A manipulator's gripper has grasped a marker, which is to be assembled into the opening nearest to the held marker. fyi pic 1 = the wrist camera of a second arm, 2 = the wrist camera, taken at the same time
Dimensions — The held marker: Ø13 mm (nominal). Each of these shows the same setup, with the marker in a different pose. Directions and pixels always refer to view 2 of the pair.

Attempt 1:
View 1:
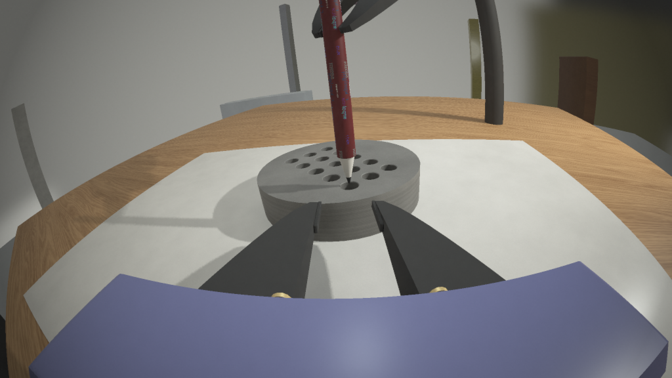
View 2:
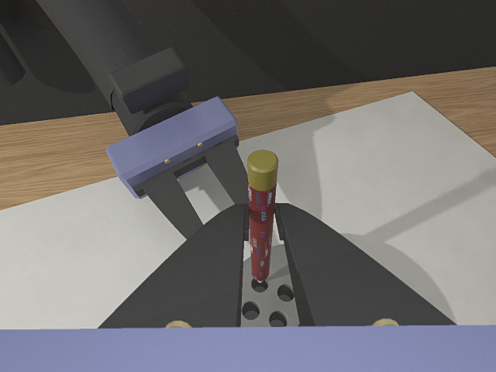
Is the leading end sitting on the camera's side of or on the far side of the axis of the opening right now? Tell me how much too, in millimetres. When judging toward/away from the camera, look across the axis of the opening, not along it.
0 mm
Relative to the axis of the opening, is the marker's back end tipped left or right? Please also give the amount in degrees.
0.0°

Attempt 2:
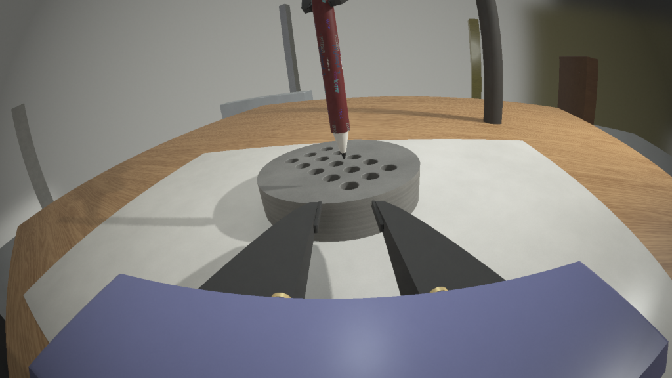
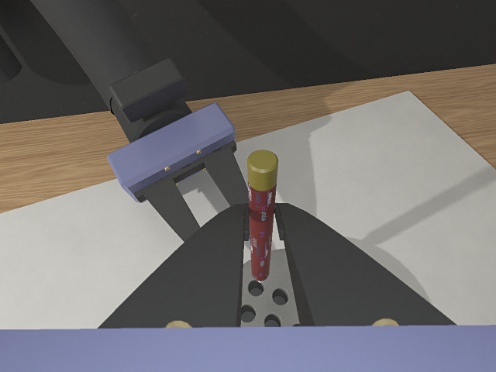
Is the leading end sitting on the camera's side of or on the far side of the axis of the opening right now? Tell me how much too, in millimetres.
camera's side, 1 mm
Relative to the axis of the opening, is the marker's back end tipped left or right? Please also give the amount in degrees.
left, 0.6°
